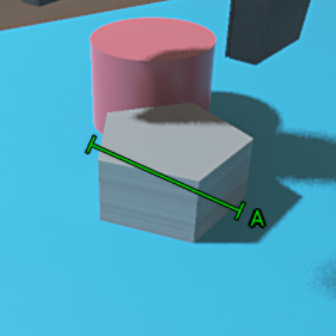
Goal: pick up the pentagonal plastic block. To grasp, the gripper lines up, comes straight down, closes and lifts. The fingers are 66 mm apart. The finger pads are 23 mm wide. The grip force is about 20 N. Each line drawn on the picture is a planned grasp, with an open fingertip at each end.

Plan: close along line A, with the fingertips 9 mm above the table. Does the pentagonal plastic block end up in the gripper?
Yes.
